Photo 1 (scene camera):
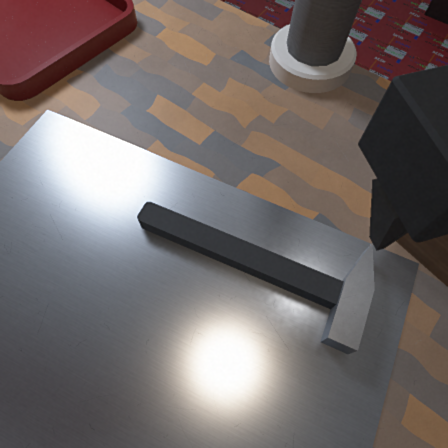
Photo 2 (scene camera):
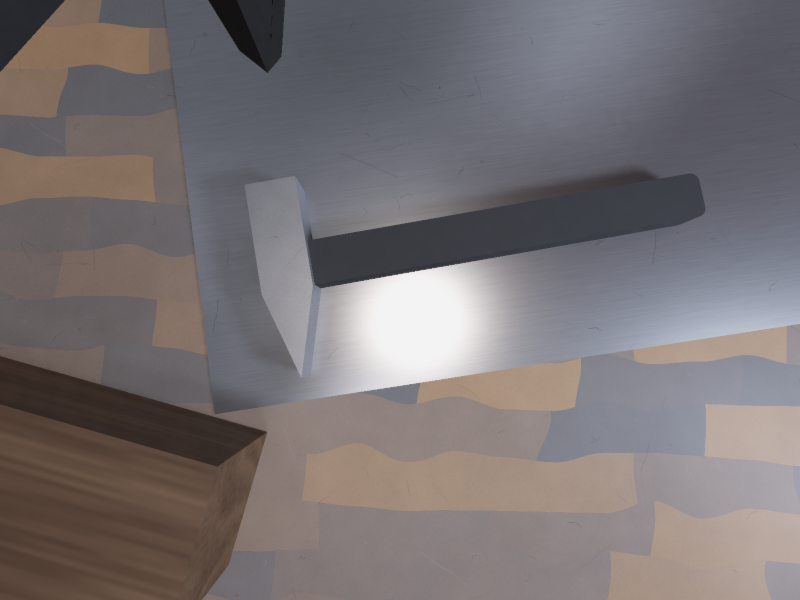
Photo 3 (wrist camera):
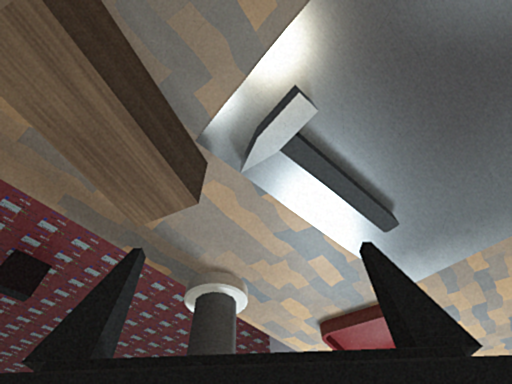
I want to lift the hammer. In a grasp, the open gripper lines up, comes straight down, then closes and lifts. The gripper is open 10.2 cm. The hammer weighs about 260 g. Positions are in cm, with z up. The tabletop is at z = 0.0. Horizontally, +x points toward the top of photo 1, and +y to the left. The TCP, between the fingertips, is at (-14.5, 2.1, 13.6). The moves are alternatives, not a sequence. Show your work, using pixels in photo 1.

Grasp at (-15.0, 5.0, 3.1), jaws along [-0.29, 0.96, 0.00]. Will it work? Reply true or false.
Open fingertips: (280, 308) and (411, 268)
Their height above the table: 3.1 cm
Way in: clear.
Between the pads: nothing. They close 1.0 cm short of it.
Answer: false

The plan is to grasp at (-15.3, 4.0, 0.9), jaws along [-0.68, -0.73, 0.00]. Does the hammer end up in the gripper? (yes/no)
Open fingertips: (299, 255) and (411, 346)
Their height above the table: 0.9 cm
Way in: clear.
The fingers overlap it by 1.2 cm from their tips.
Width at the pads: 2.4 cm
Once gripped, the pads press on it about 10° from head-on.
Weight: about 260 g
Center of mass: (336, 297), 0.8 cm horizontally from the middle of where it's gripped
The pads can hold that.
Answer: yes

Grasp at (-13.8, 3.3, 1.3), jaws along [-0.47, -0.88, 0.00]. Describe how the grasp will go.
Open fingertips: (298, 249) and (425, 310)
Their height above the table: 1.3 cm
Way in: clear.
The fingers overlap it by 0.9 cm from their tips.
Width at the pads: 1.8 cm
Once gripped, the pads press on it about 15° from head-on.
Weight: about 260 g
Center of mass: (336, 297), 2.4 cm horizontally from the middle of where it's gripped
The pads can hold that.
Answer: It's held firmly, and lifts cleanly.

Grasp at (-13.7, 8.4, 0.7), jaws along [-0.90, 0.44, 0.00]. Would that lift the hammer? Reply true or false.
Open fingertips: (266, 339) and (314, 226)
Their height above the table: 0.7 cm
Way in: clear.
The fingers overlap it by 0.9 cm from their tips.
Width at the pads: 1.9 cm
Once gripped, the pads press on it head-on.
Weight: about 260 g
Center of mass: (336, 297), 3.5 cm horizontally from the middle of where it's gripped
The pads can hold that.
Answer: true
